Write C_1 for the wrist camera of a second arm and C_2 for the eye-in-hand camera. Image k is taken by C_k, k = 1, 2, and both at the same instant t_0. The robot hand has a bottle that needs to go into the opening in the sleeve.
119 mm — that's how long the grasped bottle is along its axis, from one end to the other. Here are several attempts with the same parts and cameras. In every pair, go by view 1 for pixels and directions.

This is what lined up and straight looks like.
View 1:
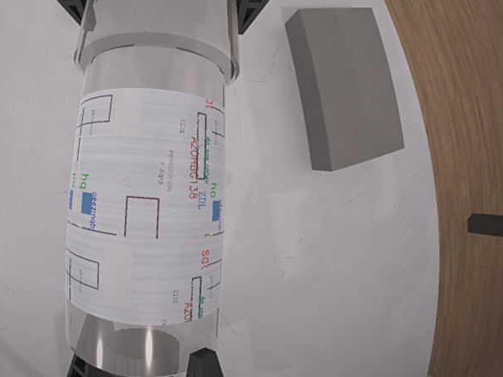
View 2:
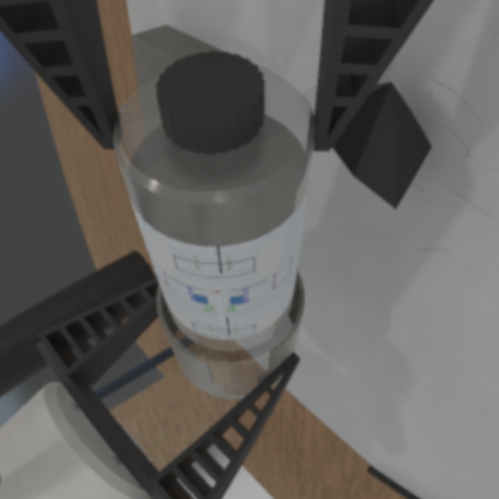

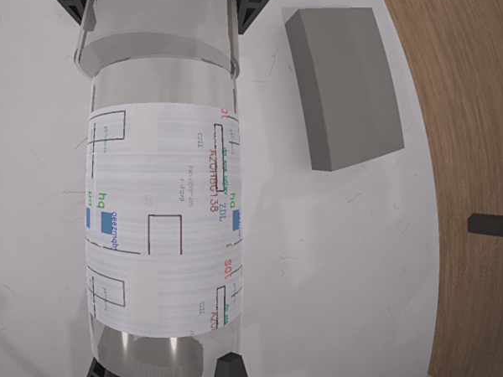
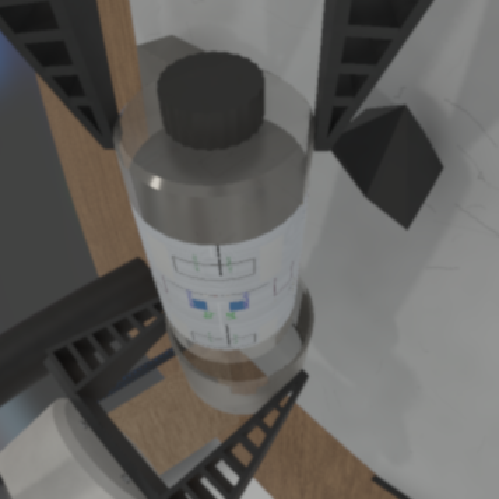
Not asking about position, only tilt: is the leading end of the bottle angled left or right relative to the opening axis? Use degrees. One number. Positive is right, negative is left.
-3

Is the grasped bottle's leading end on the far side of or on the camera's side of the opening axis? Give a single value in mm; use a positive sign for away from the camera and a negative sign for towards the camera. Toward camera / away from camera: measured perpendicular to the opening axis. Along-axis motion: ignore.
-2.3

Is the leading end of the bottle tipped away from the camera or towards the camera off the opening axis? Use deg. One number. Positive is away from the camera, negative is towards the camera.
-2

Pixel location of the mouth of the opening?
(156, 72)

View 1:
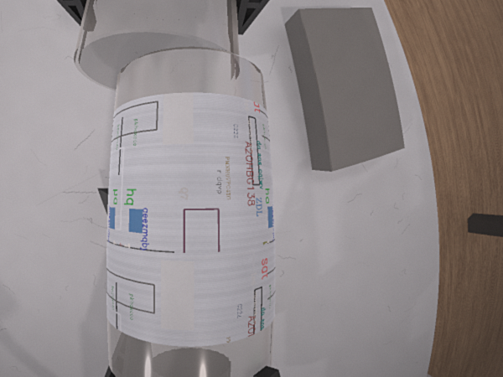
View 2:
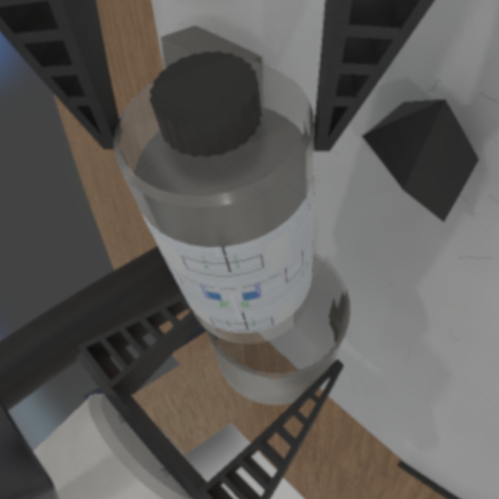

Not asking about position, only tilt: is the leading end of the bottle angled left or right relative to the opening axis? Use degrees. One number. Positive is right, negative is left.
-2

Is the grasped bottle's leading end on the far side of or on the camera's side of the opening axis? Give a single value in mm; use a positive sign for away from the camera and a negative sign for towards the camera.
-4.1

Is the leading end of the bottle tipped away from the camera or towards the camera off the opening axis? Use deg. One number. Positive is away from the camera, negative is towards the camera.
3

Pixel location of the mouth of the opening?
(156, 72)

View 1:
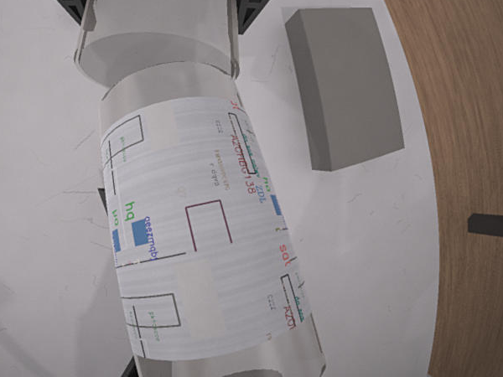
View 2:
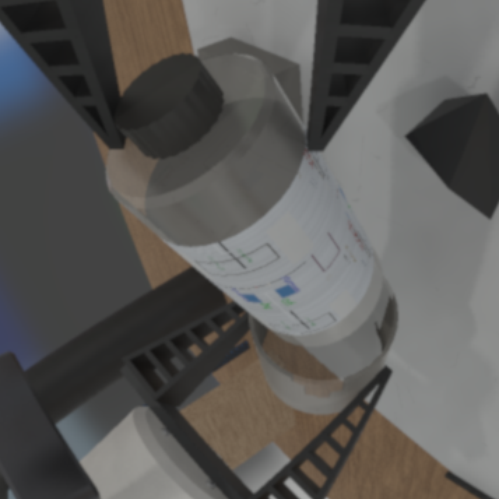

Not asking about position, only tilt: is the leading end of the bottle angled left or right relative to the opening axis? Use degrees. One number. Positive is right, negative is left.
-13

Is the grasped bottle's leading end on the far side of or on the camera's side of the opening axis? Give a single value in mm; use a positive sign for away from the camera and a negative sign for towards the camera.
3.2

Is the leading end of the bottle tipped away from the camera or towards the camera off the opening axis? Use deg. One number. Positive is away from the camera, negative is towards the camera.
17

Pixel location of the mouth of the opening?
(156, 72)

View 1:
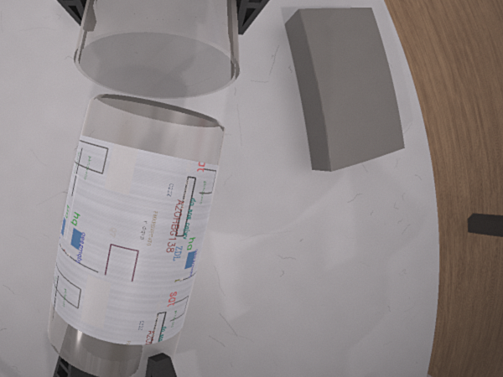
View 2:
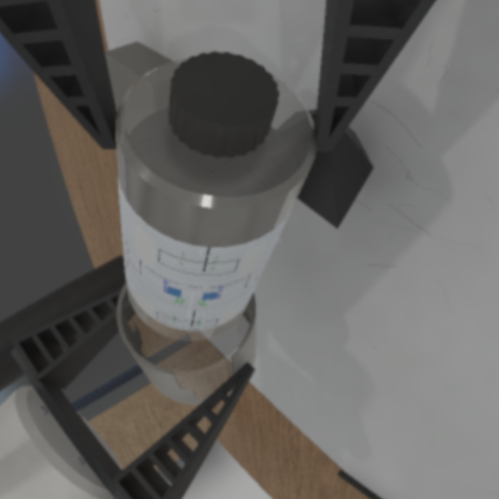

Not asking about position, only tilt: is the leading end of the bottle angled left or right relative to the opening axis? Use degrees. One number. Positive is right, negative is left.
8

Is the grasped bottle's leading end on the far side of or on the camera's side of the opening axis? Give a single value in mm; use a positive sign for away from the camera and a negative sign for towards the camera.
5.4

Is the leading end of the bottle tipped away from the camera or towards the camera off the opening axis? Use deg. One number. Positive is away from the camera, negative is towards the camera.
-7

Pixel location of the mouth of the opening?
(156, 72)
